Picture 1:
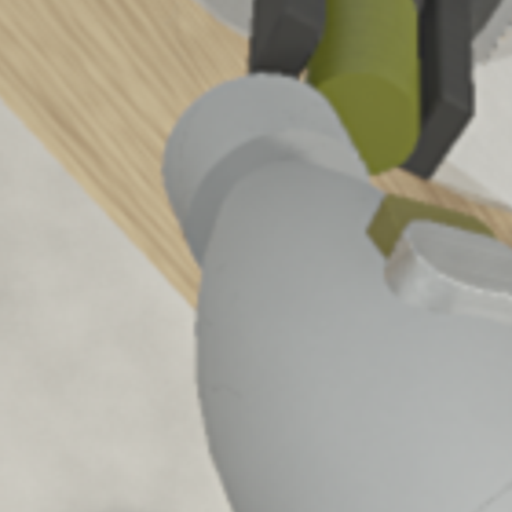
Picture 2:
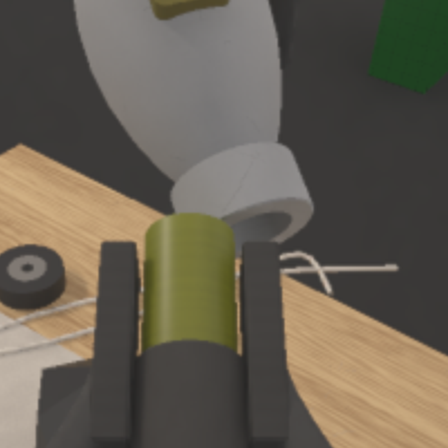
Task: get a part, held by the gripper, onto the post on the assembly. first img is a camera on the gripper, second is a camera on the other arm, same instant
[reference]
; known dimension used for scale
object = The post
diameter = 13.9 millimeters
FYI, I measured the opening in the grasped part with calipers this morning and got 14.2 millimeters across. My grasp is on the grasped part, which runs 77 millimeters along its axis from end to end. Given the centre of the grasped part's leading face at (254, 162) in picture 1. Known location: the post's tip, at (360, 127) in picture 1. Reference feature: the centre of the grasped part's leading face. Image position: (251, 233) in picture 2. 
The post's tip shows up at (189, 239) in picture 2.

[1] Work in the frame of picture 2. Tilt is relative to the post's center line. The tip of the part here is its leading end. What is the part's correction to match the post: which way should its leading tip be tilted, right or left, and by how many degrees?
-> Left, 17.0 degrees

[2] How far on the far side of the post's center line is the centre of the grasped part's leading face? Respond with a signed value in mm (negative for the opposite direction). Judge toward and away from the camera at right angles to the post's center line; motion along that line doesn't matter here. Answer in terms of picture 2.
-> 7.3

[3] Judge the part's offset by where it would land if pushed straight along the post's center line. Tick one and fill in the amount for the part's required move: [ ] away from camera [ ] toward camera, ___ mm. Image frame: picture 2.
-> Toward camera, 7.3 mm

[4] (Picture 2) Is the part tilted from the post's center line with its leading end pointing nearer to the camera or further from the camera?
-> further

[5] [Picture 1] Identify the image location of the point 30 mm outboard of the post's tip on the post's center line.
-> (356, 310)

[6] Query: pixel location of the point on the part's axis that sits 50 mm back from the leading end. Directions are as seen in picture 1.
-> (408, 478)

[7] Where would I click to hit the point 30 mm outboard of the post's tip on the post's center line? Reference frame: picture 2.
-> (189, 96)

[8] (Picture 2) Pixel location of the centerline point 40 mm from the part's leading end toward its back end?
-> (180, 40)

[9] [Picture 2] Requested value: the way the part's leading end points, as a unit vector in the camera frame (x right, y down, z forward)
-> [0.30, 0.91, -0.29]

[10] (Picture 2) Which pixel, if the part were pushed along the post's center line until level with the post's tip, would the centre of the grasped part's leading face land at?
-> (253, 262)

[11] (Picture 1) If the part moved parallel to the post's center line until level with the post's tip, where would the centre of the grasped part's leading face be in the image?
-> (257, 130)
